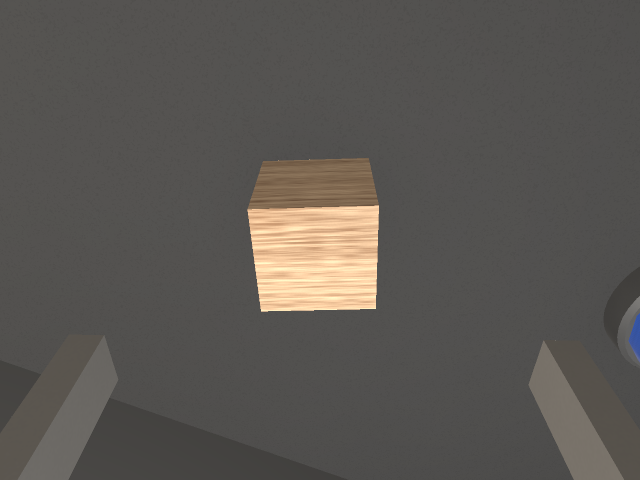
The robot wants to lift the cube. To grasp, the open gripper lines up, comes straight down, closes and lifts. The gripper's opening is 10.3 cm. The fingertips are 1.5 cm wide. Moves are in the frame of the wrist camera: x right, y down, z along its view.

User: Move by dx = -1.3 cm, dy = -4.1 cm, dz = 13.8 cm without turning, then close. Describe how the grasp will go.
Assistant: It's held firmly, and lifts cleanly.
